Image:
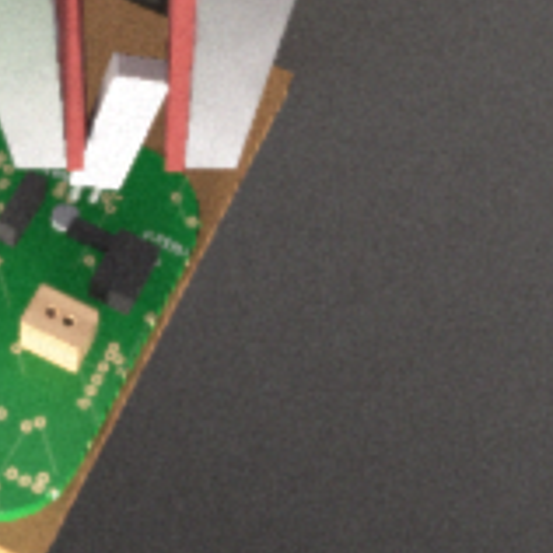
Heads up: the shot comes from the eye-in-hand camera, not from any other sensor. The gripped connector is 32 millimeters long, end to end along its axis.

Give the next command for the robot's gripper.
Swing the gripped connector's rear end 8 degrees to the left and 2 degrees away from the viewer, pivoting on its tip. Turn it 26 degrees clockwise, as seen from its rear end. Move the gripped connector 1.3 mm to the left and 12.6 mm toward the viewer. Then slide it straight in.
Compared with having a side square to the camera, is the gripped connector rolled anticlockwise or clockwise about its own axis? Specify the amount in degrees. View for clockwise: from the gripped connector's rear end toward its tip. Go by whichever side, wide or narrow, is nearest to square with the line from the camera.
Can't tell exactly from this view: somewhere between 6 degrees clockwise and 28 degrees anticlockwise. A closer look or another angle would help.
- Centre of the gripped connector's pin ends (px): (83, 198)
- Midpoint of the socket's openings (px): (60, 316)
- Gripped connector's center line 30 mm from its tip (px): (138, 76)
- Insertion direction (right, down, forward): [-0.09, 0.52, 0.85]
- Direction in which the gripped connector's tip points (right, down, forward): [-0.23, 0.46, 0.86]
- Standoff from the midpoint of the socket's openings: 9.8 mm
